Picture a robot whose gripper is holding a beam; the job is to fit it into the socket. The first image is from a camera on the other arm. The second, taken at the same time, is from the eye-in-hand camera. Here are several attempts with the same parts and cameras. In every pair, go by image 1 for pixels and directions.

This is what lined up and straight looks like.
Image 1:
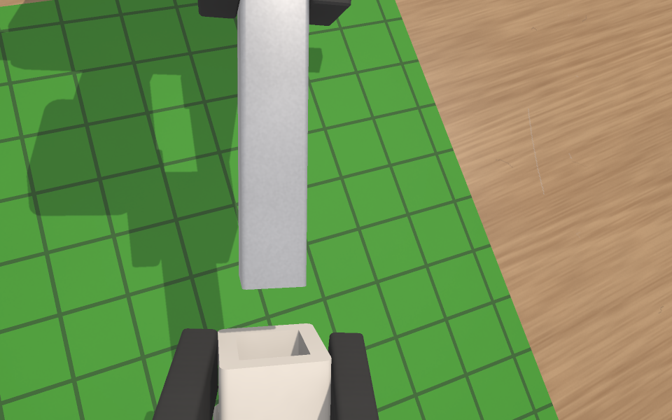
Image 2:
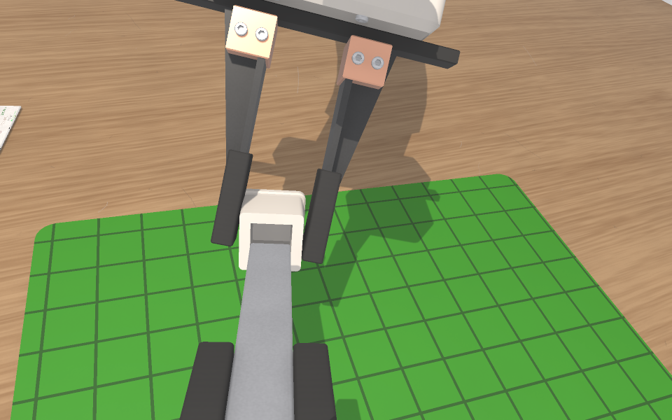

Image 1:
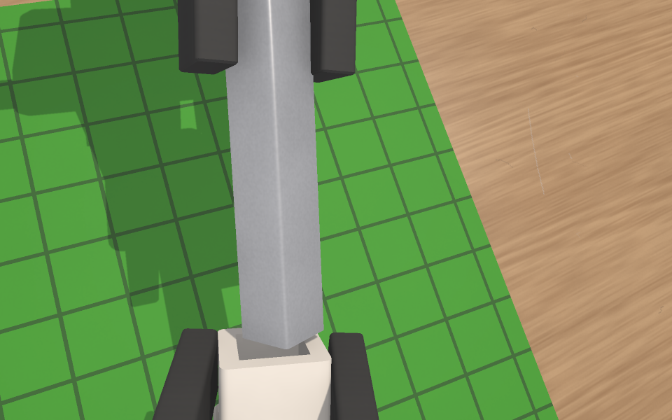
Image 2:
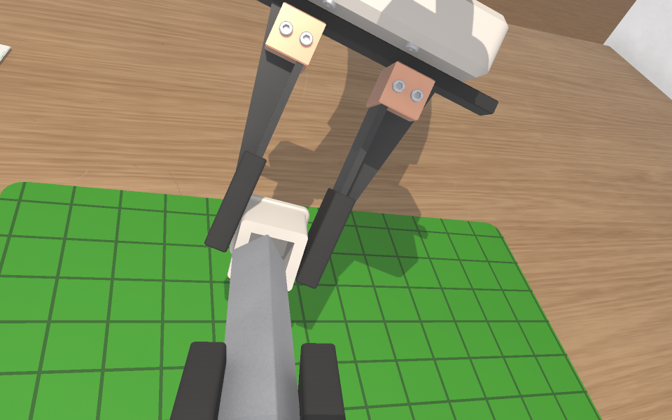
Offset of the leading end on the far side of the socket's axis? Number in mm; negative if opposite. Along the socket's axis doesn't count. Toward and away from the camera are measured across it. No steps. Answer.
0.3
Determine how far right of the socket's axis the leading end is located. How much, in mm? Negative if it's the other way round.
3.1
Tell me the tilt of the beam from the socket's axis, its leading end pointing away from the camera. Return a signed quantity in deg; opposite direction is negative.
0
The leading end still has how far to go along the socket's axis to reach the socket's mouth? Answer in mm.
2.5 mm

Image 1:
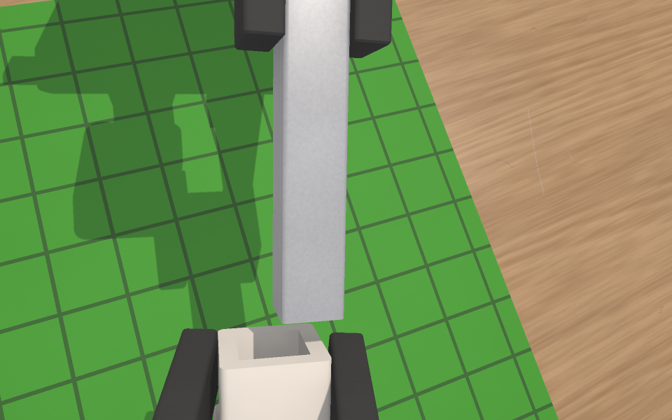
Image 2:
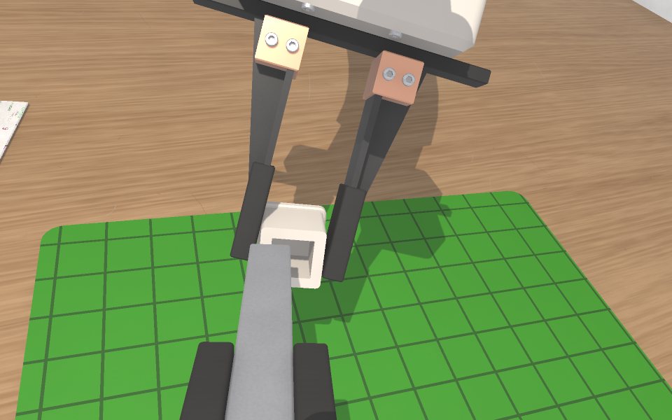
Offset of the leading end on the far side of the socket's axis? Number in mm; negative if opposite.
-0.9
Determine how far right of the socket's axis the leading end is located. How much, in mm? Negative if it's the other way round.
8.8
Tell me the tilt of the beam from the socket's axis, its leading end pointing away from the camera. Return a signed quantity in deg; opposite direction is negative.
0
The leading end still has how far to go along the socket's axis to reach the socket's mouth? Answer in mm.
8.5 mm
